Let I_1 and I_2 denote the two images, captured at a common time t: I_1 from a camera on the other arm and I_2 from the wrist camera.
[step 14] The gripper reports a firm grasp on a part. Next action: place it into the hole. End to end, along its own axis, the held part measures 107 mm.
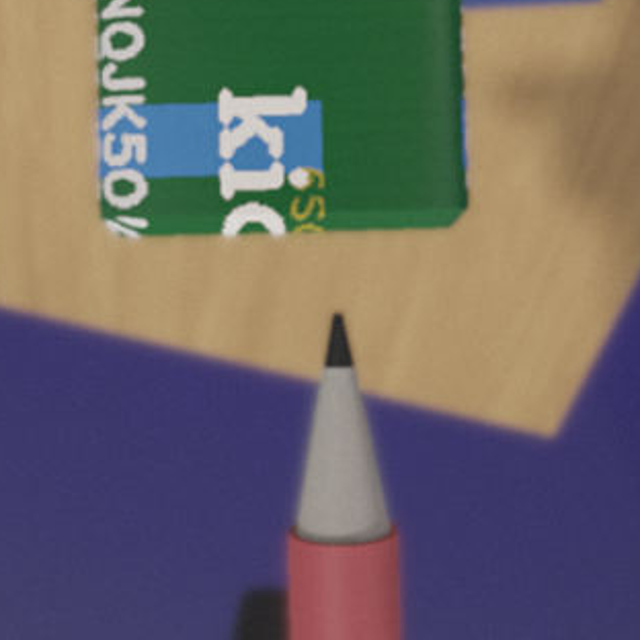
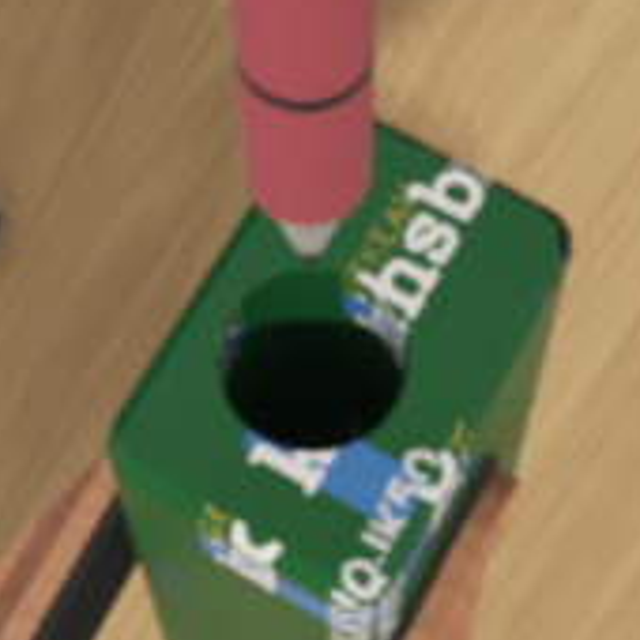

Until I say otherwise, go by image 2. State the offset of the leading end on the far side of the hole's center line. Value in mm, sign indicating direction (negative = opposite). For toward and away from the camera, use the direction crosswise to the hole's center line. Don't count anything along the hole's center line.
6

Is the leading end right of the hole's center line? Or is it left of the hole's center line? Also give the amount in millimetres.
0 mm

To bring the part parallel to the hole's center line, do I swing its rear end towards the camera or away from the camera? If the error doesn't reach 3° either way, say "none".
none
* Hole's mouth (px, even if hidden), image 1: (301, 226)
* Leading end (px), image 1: (337, 311)
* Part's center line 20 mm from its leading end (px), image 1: (343, 556)
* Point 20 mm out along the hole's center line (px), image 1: (307, 481)
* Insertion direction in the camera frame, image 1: [-0.03, -1.00, 0.06]
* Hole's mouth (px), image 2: (312, 358)
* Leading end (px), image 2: (310, 259)
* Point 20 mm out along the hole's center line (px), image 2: (310, 265)
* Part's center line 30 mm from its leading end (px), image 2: (306, 94)
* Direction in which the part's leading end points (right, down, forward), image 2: [0.00, 0.50, 0.86]
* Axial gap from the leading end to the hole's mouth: 7 mm
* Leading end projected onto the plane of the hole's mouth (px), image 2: (310, 293)
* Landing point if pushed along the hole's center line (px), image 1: (335, 224)

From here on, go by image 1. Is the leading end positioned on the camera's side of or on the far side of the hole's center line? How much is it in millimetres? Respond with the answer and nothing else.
Far side, 5 mm

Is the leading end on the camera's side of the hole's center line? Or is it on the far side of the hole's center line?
Far side
